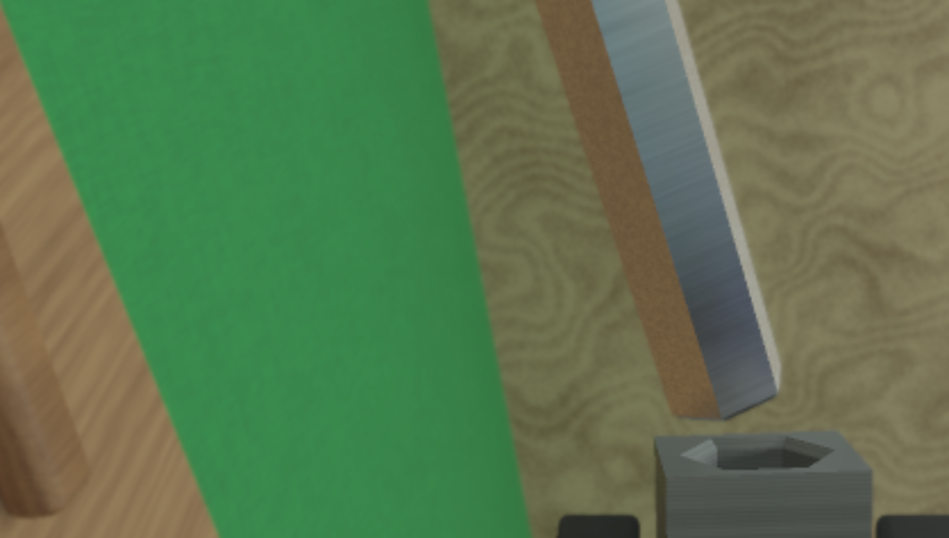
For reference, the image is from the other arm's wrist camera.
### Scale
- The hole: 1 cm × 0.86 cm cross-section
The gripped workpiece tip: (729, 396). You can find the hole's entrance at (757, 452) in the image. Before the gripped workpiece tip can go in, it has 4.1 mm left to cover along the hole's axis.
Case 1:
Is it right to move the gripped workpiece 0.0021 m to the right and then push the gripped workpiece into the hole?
Not yet. Tilt the gripped workpiece's rear end 15° to the right and 14° away from the viewer, pivoting on its leading end. Turn it 17° clockwise, as seen from its rear end. Then make that move, and slide it straight in.
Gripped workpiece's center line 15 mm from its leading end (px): (670, 206)
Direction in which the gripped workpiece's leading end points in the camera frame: [0.29, 0.85, 0.45]
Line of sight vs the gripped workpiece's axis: 66°
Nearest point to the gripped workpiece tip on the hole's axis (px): (757, 397)
